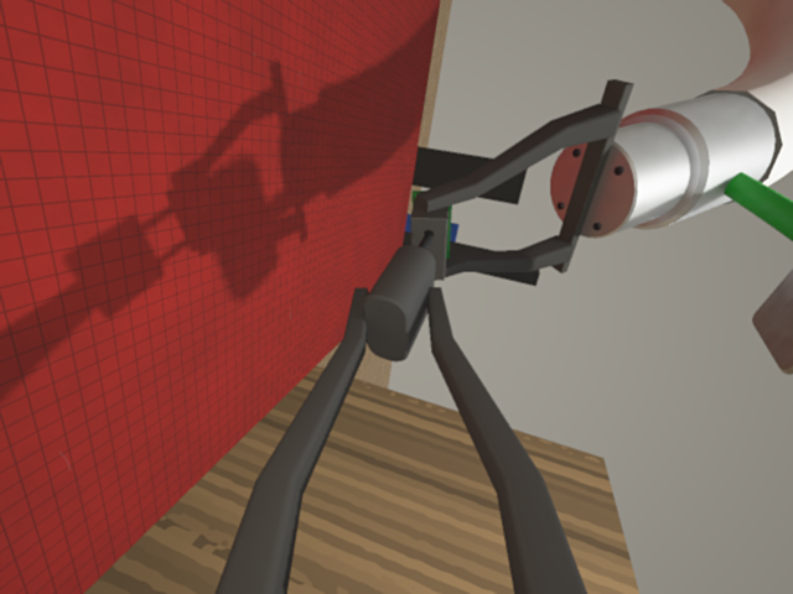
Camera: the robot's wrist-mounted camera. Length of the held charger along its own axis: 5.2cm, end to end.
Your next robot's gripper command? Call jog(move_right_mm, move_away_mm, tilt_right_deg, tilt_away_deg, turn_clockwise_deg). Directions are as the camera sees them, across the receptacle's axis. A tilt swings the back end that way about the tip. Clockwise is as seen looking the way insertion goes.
jog(0.0, -0.1, 13, -1, -2)
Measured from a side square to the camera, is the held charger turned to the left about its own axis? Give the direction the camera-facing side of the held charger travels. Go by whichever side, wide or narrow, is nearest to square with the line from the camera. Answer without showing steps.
yes
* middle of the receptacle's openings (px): (428, 251)
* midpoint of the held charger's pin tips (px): (428, 254)
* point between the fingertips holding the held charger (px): (398, 296)
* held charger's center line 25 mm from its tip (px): (410, 287)
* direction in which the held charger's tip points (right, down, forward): [0.36, -0.63, 0.69]
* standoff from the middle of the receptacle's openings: 0.19 cm
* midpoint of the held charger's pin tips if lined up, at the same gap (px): (427, 253)
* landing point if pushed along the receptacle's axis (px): (428, 251)
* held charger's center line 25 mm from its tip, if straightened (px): (423, 289)
